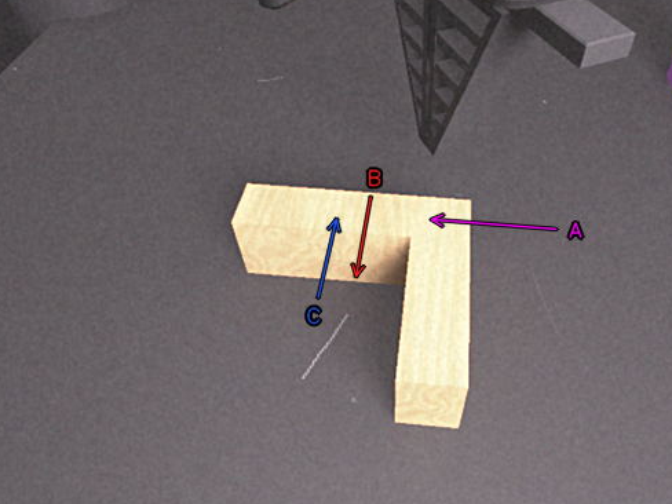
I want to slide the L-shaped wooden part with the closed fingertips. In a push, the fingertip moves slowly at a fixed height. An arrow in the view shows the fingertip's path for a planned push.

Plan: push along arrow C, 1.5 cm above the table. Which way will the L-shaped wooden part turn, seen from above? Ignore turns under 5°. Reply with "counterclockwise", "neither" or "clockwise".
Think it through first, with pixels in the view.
The push goes from (318, 297) to (336, 219).
In the view, it goes mostly up.
The center of mass is at (384, 270).
The push's line passes left of the center of mass.
Pushing up, left of the center of mass, turns it clockwise.
Answer: clockwise
